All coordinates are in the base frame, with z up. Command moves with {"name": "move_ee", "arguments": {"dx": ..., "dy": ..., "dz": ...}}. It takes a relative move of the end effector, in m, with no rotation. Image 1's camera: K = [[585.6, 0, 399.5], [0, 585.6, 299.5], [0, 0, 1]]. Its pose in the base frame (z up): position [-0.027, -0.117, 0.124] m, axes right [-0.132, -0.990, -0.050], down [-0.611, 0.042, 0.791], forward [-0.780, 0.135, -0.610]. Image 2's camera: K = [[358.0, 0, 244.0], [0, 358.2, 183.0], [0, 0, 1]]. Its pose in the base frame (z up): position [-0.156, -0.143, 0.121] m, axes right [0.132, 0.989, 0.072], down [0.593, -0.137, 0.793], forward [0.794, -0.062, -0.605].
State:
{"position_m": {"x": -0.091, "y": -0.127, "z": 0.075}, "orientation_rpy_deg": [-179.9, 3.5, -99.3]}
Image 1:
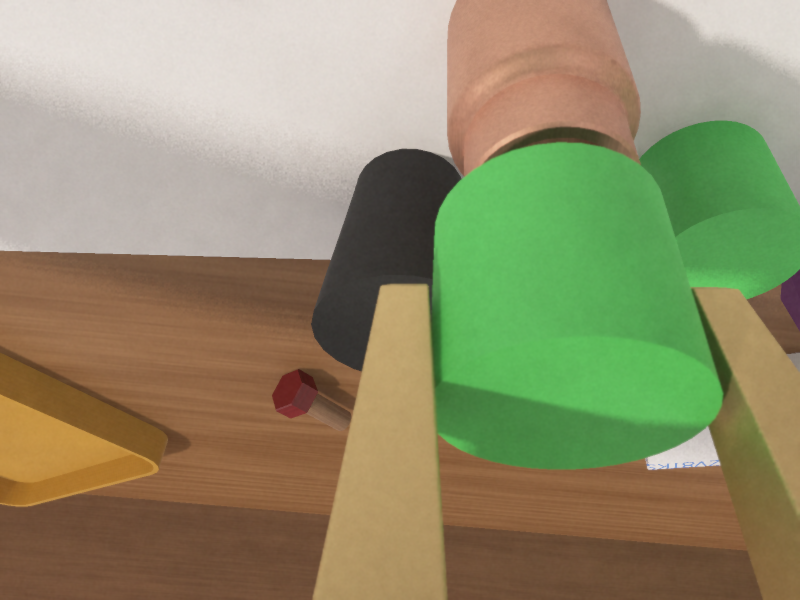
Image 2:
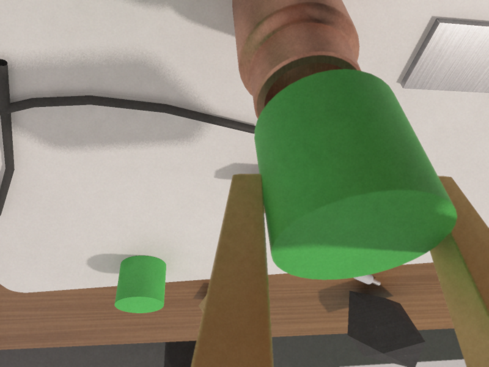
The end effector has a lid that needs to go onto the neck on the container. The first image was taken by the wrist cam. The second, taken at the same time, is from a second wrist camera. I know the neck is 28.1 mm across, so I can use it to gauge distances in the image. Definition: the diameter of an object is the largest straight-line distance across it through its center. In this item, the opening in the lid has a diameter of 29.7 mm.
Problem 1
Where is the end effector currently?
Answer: {"x": -0.091, "y": -0.127, "z": 0.075}
